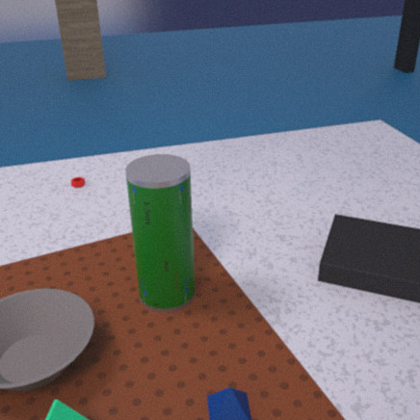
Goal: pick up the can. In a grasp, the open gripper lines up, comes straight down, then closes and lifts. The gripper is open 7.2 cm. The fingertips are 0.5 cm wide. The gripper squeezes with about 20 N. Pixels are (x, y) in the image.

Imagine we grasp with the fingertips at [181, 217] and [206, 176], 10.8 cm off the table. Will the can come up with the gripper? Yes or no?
No
